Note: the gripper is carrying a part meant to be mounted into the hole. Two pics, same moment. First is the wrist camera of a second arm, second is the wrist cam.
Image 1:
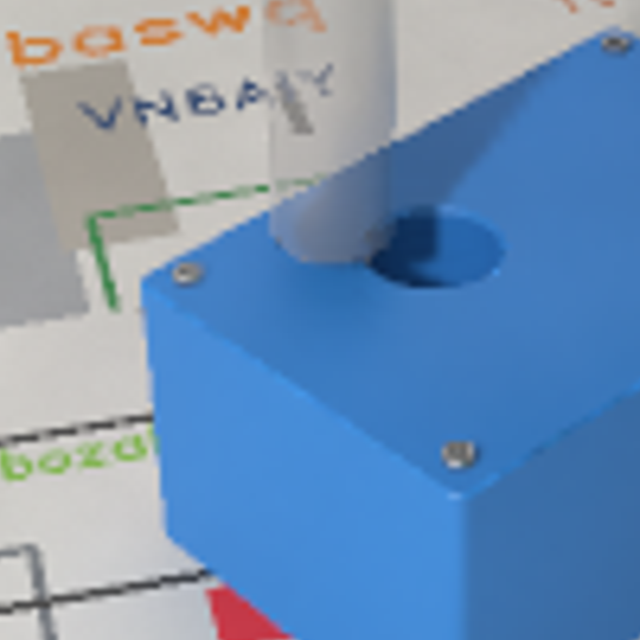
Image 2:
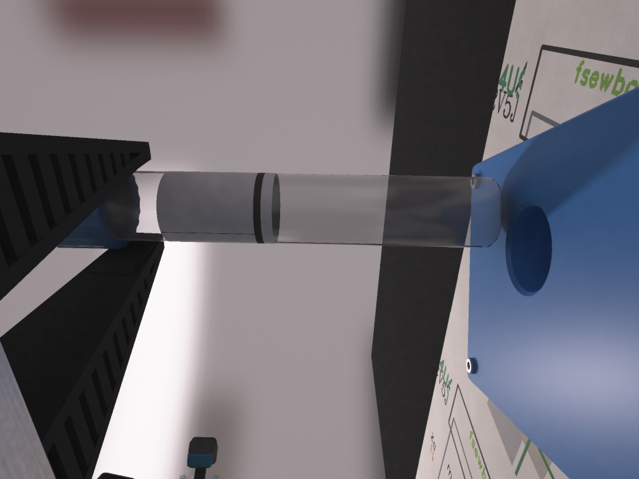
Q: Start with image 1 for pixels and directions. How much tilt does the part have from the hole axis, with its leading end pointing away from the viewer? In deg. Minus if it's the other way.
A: 0.0
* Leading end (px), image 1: (333, 233)
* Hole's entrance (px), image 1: (432, 245)
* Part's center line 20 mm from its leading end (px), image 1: (329, 111)
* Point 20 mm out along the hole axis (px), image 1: (433, 124)
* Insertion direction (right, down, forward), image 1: [0.10, 0.79, 0.60]
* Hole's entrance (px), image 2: (526, 248)
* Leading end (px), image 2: (490, 212)
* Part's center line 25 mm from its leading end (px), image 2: (386, 210)
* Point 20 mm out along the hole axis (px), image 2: (432, 246)
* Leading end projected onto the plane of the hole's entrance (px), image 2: (504, 213)
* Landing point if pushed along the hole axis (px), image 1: (334, 253)
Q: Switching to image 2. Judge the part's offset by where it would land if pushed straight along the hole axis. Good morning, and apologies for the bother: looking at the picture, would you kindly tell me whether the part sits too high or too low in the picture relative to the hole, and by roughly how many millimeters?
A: Too high, by 8.0 mm
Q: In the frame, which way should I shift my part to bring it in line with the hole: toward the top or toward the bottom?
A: bottom
